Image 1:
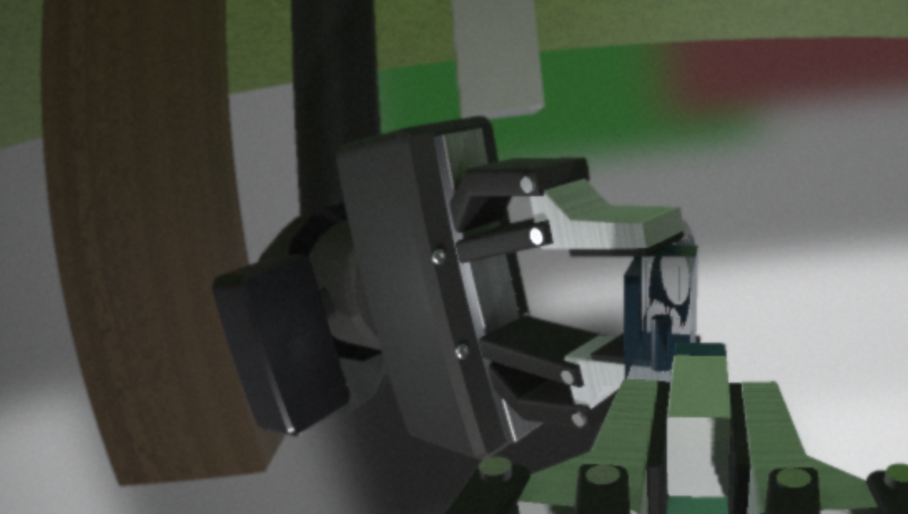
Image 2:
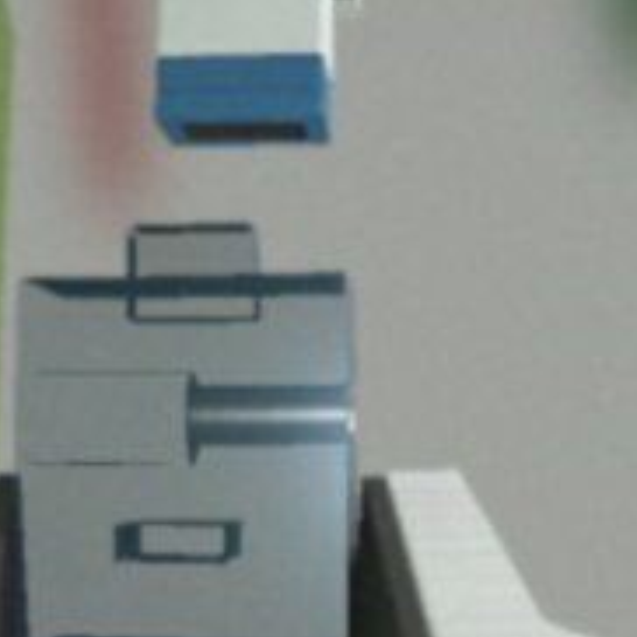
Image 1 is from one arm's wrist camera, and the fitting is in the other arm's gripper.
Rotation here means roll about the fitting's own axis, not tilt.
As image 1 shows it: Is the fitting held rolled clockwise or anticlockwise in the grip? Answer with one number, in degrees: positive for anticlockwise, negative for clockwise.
-10
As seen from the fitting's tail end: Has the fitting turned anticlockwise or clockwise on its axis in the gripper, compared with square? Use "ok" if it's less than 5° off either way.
anticlockwise
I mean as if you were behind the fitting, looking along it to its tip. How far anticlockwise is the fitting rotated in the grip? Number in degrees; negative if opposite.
10
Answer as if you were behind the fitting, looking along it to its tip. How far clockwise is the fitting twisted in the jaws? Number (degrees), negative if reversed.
-10
